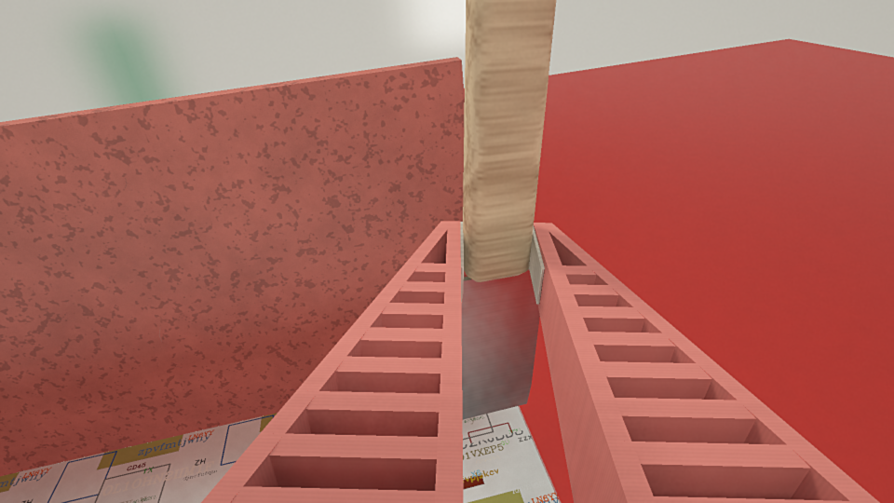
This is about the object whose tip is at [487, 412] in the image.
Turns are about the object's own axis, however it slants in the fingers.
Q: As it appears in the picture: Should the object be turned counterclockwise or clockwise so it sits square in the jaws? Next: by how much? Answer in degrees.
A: 17° clockwise
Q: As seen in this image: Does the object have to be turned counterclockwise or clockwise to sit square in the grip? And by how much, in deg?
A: 17° clockwise
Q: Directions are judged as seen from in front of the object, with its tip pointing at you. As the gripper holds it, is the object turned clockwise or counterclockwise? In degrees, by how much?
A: 17° clockwise
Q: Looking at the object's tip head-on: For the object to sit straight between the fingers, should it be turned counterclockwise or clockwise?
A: counterclockwise
